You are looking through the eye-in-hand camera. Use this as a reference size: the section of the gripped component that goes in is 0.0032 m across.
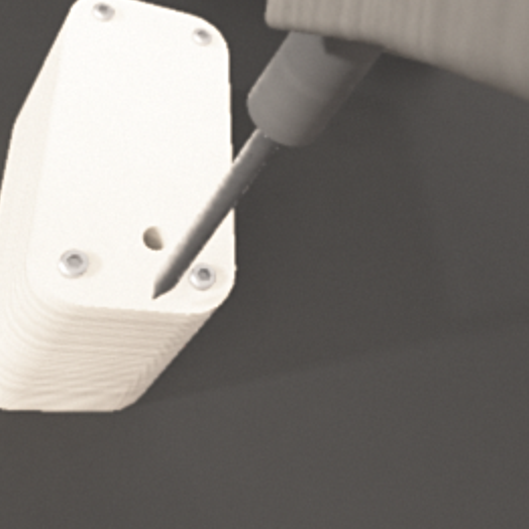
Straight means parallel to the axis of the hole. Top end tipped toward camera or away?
away
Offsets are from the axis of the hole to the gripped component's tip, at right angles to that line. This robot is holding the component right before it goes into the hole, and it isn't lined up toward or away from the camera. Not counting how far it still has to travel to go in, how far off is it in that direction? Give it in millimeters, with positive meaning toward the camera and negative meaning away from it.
+10.3 mm
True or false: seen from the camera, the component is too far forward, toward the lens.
True
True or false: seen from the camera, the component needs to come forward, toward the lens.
False
